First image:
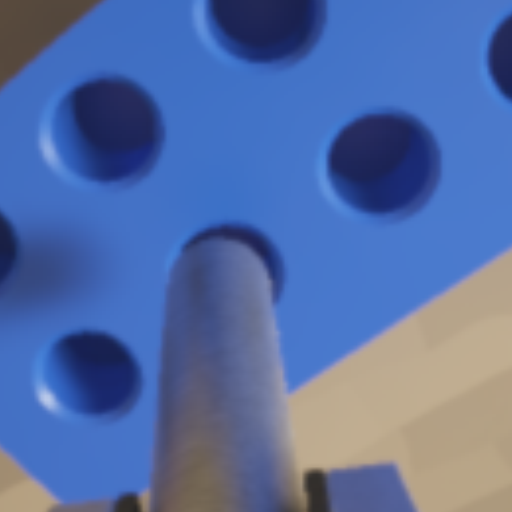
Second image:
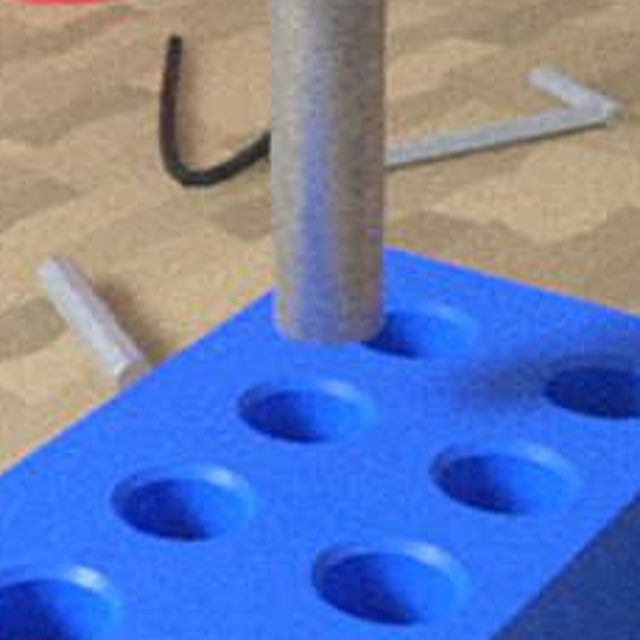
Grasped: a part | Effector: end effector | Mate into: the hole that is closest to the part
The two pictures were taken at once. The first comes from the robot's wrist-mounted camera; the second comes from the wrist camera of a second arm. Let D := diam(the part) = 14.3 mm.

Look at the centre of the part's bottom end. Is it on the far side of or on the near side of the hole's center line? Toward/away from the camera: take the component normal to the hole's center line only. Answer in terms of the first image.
near side
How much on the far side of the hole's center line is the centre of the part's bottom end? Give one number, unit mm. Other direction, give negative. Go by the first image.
-5.1
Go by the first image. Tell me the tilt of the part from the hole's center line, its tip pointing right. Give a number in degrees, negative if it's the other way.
-3
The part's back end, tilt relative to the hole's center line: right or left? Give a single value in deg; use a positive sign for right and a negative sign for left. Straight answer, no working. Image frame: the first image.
3
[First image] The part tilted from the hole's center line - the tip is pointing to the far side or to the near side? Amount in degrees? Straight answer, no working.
near side, 1 degree
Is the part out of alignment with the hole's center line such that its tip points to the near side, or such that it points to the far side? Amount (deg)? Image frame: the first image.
near side, 1 degree
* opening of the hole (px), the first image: [224, 276]
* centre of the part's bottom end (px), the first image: [217, 286]
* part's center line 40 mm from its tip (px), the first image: [223, 452]
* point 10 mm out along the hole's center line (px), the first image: [223, 302]
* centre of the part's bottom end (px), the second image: [328, 321]
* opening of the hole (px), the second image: [305, 409]
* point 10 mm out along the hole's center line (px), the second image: [308, 346]
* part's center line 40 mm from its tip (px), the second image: [327, 36]
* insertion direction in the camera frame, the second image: [0.07, 0.88, 0.48]
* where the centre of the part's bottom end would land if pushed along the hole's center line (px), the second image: [323, 426]
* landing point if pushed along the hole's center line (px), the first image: [220, 245]
